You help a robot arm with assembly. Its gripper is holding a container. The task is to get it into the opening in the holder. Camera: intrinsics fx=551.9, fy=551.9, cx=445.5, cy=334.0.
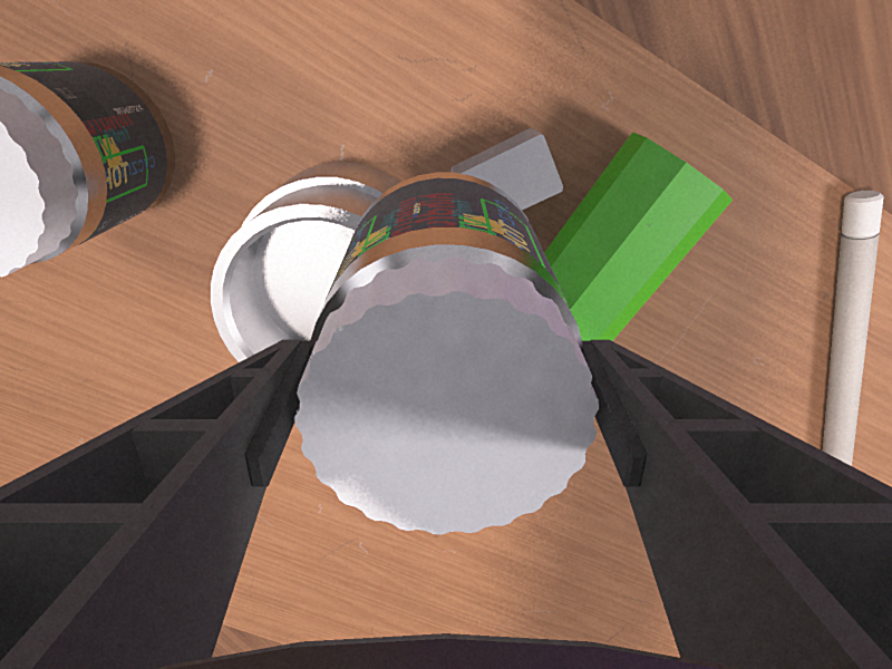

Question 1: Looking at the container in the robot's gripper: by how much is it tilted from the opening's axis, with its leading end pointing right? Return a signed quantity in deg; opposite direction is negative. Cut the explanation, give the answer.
-1.1
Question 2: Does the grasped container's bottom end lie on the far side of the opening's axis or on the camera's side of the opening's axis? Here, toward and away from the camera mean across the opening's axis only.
camera's side
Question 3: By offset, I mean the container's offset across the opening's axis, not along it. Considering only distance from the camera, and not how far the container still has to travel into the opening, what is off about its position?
It is too close to the camera
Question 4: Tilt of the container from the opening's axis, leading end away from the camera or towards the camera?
towards
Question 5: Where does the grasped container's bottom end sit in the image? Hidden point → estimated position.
[444, 265]
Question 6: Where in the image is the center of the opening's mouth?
[320, 312]
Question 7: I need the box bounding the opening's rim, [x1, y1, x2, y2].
[227, 222, 411, 389]
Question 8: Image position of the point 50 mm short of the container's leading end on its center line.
[446, 377]
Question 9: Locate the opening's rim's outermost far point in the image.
[302, 386]
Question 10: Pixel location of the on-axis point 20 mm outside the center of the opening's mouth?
[302, 348]
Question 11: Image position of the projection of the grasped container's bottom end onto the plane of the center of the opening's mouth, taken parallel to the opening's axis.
[444, 259]
